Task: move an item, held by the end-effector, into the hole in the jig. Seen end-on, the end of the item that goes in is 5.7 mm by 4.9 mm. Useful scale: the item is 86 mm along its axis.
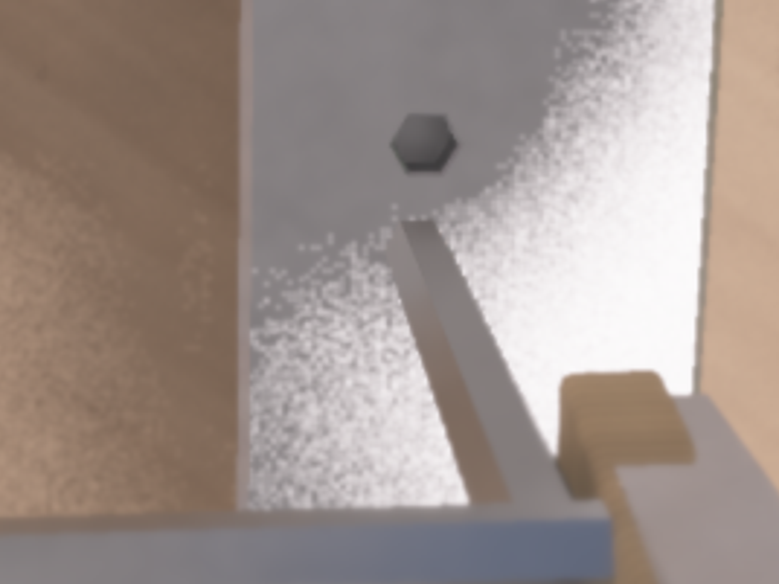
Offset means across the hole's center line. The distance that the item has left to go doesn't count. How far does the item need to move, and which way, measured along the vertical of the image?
6 mm toward the top
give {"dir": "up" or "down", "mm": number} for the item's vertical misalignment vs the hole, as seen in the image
{"dir": "down", "mm": 6}
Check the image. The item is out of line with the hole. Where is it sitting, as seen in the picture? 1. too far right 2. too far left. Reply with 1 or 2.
2
